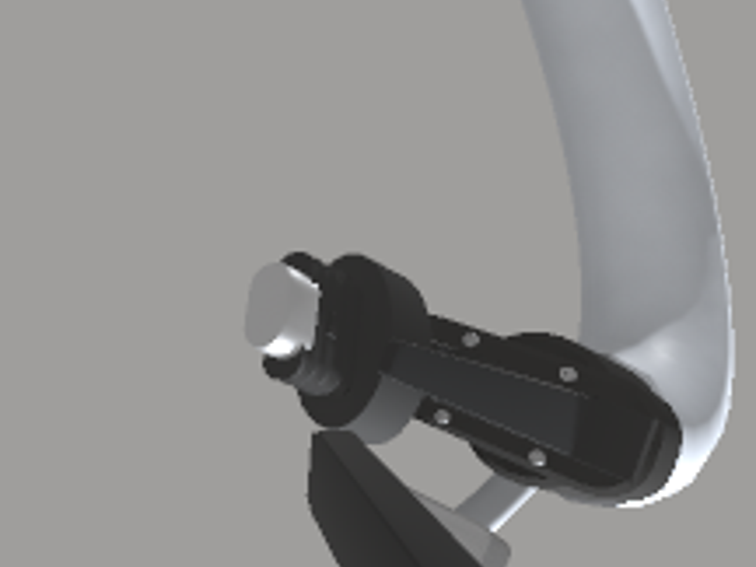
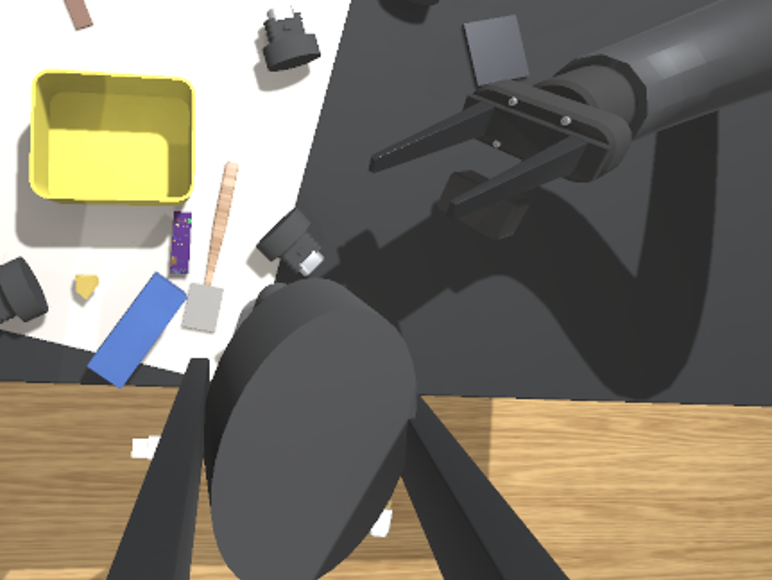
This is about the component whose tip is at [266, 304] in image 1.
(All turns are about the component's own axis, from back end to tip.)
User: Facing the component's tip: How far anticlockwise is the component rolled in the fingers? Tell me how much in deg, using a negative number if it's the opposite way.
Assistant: 18
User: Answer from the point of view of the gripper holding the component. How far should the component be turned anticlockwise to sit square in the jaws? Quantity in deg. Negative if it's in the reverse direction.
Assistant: 18
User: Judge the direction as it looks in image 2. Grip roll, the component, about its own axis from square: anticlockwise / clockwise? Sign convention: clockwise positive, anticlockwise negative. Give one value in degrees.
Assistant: 18
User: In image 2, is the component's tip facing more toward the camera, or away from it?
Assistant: away
